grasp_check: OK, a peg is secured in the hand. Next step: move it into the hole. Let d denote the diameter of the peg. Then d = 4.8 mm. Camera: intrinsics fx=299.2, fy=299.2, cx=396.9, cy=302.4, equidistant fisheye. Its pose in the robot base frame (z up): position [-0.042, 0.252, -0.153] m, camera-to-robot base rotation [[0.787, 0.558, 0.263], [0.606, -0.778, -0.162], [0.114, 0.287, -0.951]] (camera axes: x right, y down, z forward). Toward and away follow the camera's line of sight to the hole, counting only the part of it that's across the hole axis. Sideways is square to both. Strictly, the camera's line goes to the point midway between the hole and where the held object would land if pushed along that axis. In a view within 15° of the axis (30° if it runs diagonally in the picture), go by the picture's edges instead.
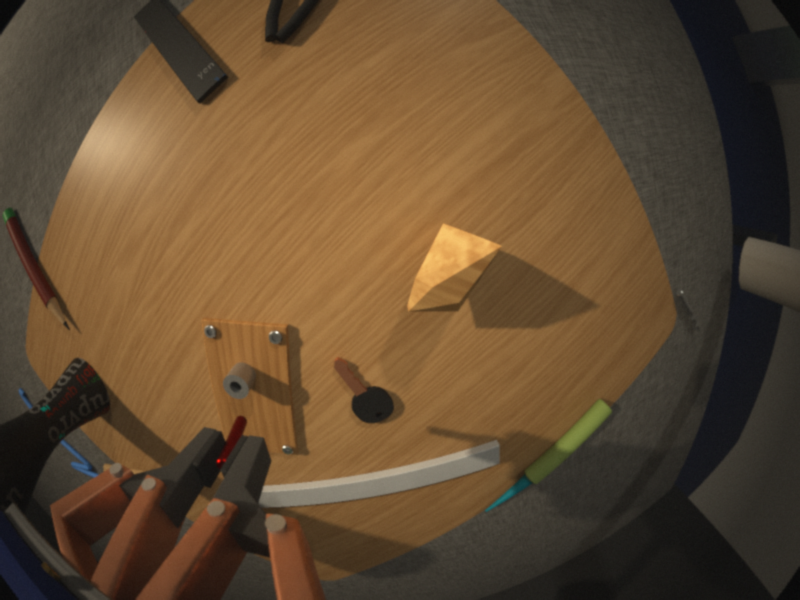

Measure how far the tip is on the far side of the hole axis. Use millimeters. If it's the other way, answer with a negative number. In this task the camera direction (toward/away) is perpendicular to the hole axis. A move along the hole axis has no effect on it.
-12.9
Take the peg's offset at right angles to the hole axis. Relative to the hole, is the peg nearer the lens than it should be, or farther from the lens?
Nearer
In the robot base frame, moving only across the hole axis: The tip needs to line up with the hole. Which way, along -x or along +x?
-x
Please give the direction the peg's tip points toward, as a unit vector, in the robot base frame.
[-0.02, -0.28, -0.96]
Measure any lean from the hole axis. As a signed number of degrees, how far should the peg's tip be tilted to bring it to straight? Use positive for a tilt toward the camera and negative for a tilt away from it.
+17°
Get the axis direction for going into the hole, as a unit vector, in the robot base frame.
[0.00, 0.00, -1.00]
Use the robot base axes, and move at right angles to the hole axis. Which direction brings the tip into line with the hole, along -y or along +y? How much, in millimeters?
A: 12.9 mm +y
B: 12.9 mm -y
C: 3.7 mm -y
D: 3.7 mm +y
B
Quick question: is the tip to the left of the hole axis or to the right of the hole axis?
right
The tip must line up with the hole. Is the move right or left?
left
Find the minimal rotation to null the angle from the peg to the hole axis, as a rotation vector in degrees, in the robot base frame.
[17, -1, 0]
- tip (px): [241, 420]
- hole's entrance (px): [235, 387]
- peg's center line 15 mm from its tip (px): [233, 439]
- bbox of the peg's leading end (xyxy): [235, 415, 247, 426]
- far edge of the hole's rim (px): [233, 391]
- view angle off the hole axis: 40°
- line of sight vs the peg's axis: 29°
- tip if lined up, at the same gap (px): [211, 426]
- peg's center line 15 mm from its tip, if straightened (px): [228, 446]
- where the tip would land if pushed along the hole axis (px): [262, 380]
